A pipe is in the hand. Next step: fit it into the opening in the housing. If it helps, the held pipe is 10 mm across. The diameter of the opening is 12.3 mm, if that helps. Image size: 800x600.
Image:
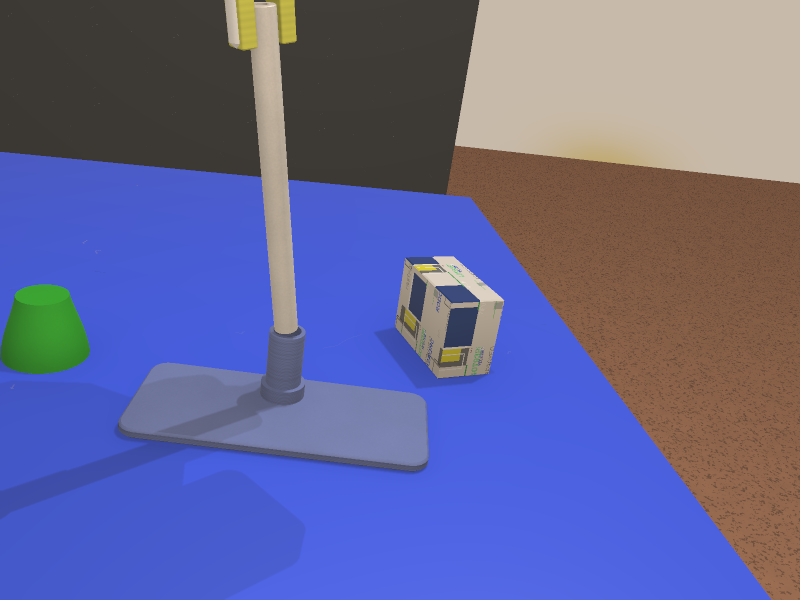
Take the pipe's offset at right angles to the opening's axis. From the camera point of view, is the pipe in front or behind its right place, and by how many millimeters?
In front, 4.7 mm

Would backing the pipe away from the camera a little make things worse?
No

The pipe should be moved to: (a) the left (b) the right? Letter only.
b

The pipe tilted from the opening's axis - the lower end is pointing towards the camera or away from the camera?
away

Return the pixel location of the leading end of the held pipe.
x=286, y=327

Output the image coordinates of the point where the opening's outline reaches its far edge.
x=288, y=324

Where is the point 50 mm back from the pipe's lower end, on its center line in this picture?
x=278, y=221

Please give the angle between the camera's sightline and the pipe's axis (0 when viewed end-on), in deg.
57°

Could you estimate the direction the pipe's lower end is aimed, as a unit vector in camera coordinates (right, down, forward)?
[-0.01, 0.86, 0.51]

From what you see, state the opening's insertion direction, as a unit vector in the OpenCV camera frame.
[-0.14, 0.90, 0.41]

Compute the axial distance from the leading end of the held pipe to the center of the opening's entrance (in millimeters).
3.6 mm

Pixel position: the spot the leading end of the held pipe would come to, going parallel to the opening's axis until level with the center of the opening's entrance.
x=285, y=335

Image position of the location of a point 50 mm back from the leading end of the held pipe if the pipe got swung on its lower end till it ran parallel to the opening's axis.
x=295, y=217
